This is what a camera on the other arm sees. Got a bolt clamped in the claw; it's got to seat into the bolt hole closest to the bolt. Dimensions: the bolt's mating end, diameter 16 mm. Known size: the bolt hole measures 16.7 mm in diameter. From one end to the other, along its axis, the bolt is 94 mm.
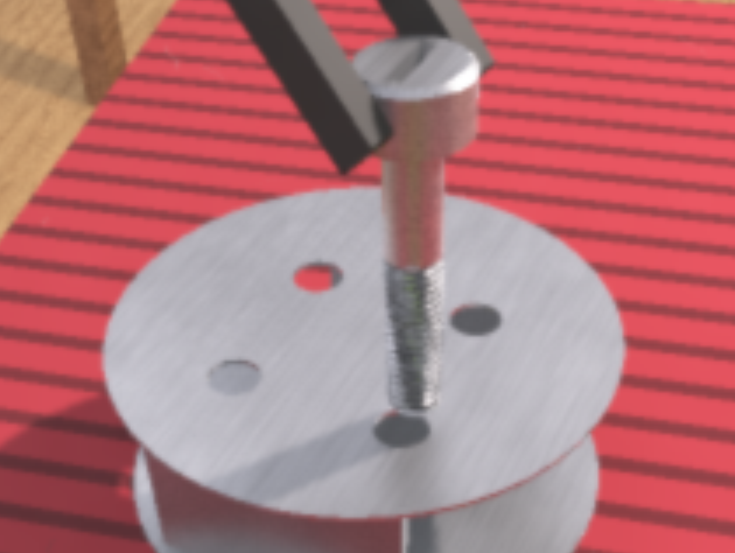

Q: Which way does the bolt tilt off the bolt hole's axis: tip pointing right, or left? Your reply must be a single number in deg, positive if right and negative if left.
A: 1
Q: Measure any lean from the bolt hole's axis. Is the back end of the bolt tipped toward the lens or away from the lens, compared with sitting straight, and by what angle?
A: Away from the lens, 3°
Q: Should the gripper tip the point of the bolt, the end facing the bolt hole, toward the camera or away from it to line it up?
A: Away from it
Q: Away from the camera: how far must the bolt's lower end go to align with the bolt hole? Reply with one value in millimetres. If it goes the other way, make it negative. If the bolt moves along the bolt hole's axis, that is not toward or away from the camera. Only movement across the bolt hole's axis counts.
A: -4.8
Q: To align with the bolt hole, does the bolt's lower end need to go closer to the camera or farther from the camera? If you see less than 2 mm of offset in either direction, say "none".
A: closer
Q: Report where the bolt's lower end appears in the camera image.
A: x=414, y=399
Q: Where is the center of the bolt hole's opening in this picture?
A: x=401, y=428
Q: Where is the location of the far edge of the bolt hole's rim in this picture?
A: x=402, y=409
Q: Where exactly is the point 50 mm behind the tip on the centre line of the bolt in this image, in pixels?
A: x=413, y=241
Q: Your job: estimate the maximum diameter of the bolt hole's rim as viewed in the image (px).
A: 57 px
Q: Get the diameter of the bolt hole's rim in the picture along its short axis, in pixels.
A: 39 px
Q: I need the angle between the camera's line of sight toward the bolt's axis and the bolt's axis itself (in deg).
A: 52°
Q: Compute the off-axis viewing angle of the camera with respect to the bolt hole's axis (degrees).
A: 48°
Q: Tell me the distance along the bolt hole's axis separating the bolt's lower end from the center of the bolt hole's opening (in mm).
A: 6.8 mm
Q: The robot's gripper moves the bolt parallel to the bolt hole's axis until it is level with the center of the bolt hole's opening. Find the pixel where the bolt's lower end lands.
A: x=414, y=417
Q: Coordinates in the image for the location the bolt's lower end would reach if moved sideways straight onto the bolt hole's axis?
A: x=401, y=410
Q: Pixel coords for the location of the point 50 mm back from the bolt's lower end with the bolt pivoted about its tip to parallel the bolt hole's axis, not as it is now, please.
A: x=417, y=246
